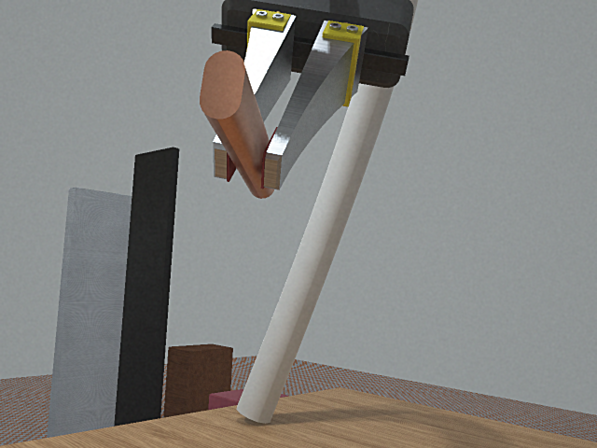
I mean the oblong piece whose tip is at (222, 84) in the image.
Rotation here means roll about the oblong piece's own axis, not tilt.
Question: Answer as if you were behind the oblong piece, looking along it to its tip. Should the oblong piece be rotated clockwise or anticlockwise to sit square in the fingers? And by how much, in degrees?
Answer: 6° anticlockwise

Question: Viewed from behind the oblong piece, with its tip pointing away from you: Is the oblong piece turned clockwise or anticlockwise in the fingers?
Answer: Clockwise
